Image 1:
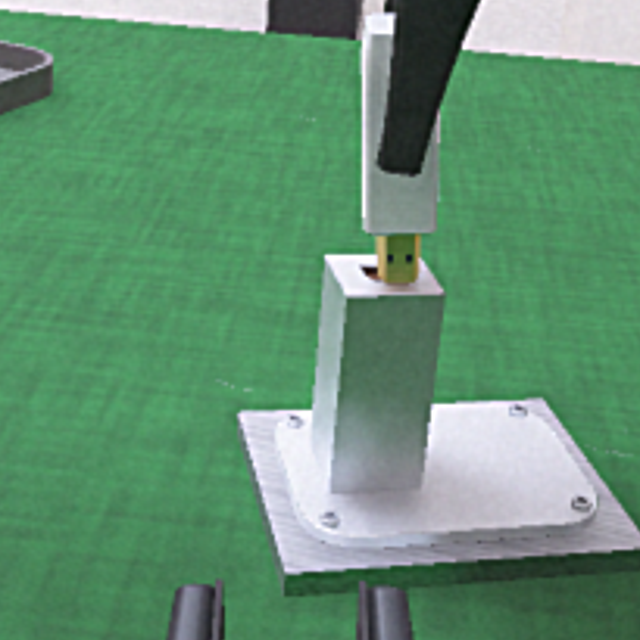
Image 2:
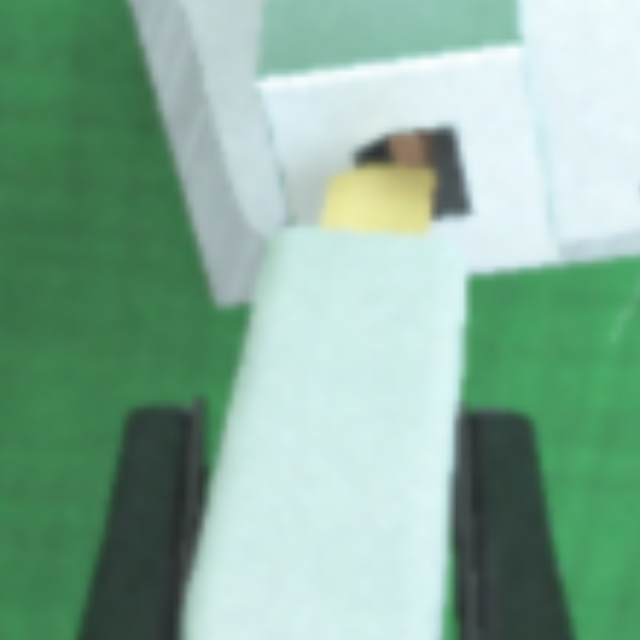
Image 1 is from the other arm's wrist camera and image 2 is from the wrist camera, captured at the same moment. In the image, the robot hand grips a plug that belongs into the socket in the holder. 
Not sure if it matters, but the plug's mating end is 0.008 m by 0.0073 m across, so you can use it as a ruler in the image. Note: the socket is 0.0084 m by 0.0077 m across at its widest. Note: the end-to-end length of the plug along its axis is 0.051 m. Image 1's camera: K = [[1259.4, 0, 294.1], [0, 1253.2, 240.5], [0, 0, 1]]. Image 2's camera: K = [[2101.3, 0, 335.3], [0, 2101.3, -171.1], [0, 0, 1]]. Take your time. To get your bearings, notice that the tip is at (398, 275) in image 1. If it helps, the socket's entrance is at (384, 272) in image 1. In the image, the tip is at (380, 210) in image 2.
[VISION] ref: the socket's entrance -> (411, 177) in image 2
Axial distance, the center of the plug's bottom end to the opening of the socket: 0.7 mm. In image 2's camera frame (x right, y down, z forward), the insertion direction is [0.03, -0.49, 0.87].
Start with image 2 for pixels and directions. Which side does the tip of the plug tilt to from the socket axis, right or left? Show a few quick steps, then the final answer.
Tip at (380, 210)
30 mm back along its center line: (337, 498)
If it were straight, that would be at (375, 535)
The difference has a component of 37.5 px left
At about 16.75 px/mm, that's 37.5 / 16.75 = 2.2 mm
Its rear end leans asin(2.2 / 30) = 4° that way, so its tip points right
Answer: Right
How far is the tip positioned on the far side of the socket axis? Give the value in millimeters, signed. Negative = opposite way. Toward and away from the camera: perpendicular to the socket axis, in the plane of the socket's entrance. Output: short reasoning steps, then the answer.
Image 2: tip at (380, 210), socket at (411, 177)
Image 1: tip at (398, 275), socket at (384, 272)
Let g be the gap along the axis, d the offset away from image 2's camera, and s the offset to the right in image 2
s ≈ -2.2 mm
In image 2 it looks 2.4 mm out along the axis: 0.63 g + 0.78 d + 0.01 s = 2.4
In image 1 it looks -0.2 mm out along the axis: 0.91 g + 0.05 d + 0.4 s = -0.2
Solving: g = 0.6 mm, d = 2.6 mm
Answer: 2.6
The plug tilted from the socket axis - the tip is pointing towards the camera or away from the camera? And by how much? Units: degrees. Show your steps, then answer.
If it were straight, the plug would be seen about 40° from end-on
It's seen about 35° from end-on
Its rear end leans 40 - 35 = 5° towards the camera, so its tip points away from the camera
Answer: 5° away
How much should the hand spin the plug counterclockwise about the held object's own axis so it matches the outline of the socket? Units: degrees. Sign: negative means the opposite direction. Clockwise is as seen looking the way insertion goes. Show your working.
Across its tip, its midline runs from (330, 206) to (431, 214)
Matched to the socket, that would run from (331, 214) to (430, 205)
So it's rolled about 11° clockwise
Answer: 11
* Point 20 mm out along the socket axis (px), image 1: (393, 178)
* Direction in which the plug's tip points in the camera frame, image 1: [0.03, 0.89, 0.46]
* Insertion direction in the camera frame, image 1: [-0.07, 0.92, 0.39]
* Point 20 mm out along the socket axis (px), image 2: (412, 376)
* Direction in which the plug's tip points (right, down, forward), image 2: [0.10, -0.41, 0.91]
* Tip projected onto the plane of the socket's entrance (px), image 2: (380, 204)
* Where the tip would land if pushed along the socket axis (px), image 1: (397, 278)
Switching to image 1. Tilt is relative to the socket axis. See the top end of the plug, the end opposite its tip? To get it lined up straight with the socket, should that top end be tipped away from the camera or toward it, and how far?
Away from the camera, 5 degrees.
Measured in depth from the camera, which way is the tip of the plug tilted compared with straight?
Away from the camera
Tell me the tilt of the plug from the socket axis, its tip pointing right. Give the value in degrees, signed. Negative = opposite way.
5
